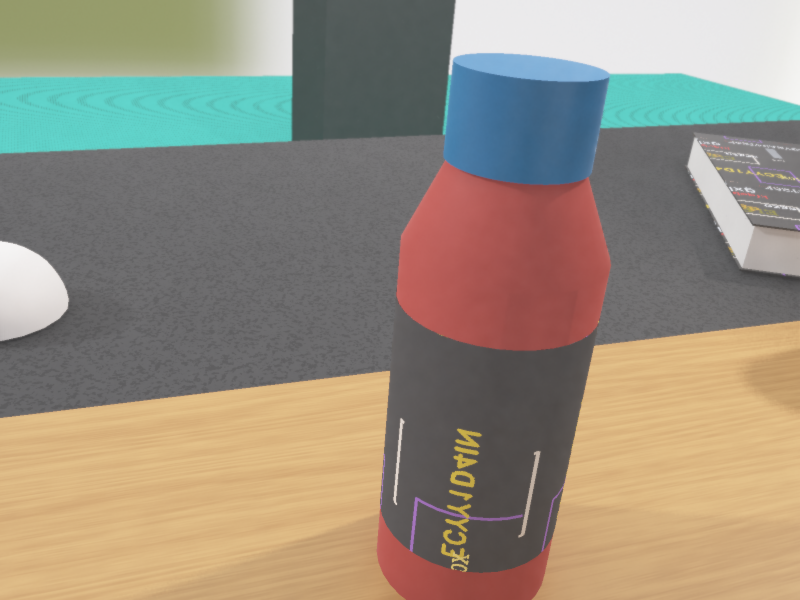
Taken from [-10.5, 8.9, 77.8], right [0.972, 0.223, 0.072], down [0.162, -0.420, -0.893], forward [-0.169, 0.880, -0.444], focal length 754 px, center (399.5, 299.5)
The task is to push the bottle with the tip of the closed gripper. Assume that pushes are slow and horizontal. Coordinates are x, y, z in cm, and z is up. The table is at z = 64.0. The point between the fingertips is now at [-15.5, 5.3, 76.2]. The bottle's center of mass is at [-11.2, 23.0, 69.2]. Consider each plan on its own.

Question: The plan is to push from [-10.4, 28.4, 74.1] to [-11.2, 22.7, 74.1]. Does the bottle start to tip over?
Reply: Yes

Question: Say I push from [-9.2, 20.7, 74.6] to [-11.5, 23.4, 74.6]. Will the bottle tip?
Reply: Yes.
